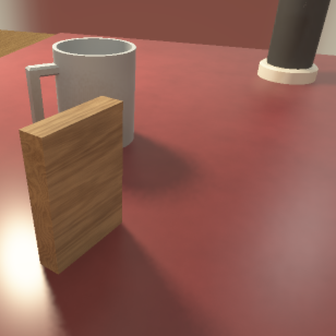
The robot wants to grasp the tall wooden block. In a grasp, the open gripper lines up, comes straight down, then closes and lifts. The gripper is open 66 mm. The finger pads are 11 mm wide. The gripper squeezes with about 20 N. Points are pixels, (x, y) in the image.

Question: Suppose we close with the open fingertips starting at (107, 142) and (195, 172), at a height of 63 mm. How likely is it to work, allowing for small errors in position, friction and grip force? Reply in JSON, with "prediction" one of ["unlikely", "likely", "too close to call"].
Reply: {"prediction": "unlikely"}
